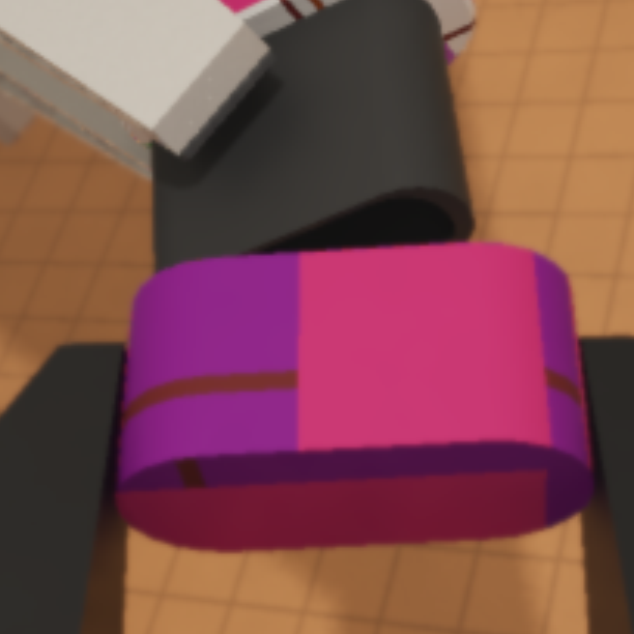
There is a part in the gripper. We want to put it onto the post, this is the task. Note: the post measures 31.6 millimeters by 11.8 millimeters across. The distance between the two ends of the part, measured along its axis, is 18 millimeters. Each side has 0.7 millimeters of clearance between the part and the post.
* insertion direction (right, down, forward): [-0.10, -0.79, 0.61]
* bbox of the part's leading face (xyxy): [133, 241, 571, 364]
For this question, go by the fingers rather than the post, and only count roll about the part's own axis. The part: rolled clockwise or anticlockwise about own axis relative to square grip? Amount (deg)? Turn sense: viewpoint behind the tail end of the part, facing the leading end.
5° anticlockwise
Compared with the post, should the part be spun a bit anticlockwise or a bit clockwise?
anticlockwise
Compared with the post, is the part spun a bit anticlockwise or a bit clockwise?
clockwise
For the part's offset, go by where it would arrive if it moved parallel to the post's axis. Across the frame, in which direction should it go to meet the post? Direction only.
left
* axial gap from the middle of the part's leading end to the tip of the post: 7.8 mm
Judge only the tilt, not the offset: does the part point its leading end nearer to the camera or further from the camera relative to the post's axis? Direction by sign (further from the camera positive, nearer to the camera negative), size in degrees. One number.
-1
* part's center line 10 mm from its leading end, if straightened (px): (363, 408)
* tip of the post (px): (311, 268)
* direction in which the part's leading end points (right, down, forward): [-0.02, -0.80, 0.59]
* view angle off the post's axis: 55°
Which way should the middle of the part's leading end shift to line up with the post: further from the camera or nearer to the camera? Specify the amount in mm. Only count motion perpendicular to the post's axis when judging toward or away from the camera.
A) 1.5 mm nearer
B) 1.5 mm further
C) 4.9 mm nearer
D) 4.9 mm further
D
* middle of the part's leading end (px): (352, 306)
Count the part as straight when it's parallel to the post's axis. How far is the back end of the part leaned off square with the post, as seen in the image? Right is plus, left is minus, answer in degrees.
-5°
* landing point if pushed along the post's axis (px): (343, 233)
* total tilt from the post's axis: 5°
